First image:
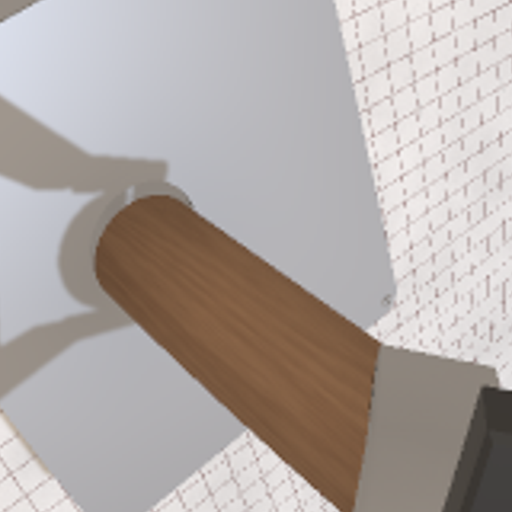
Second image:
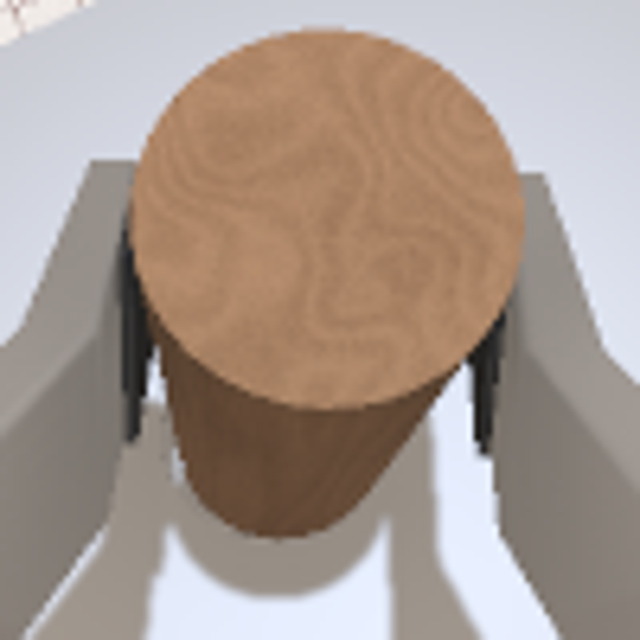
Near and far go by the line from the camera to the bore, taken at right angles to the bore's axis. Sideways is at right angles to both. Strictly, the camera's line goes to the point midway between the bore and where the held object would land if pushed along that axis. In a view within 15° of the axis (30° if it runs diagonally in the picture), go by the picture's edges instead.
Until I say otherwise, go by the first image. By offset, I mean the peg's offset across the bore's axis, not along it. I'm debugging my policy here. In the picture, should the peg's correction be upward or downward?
Upward

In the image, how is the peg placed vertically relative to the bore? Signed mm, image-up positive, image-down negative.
-2 mm

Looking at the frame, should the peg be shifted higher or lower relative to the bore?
Higher

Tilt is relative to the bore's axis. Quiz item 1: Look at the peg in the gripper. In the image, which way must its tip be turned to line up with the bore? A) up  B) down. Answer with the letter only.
B

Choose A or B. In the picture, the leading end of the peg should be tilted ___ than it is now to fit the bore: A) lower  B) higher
A
